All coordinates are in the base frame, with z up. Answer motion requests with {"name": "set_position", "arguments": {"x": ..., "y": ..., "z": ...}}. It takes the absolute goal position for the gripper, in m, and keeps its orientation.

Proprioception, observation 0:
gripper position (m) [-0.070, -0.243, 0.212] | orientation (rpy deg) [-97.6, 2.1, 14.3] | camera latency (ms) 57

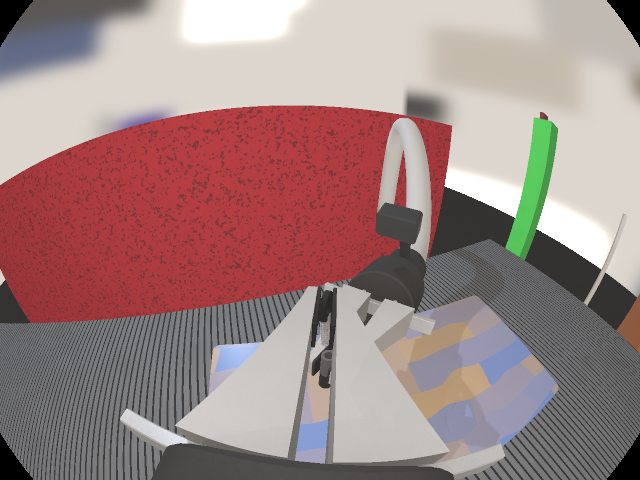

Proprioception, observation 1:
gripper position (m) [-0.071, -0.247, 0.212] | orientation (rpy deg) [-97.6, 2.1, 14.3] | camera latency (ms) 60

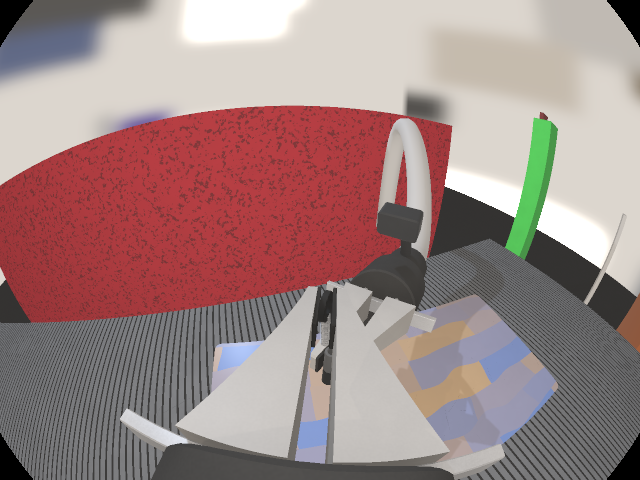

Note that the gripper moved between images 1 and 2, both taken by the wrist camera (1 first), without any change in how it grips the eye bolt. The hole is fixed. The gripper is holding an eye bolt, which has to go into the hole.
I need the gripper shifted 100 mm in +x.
{"name": "set_position", "arguments": {"x": 0.029, "y": -0.247, "z": 0.212}}
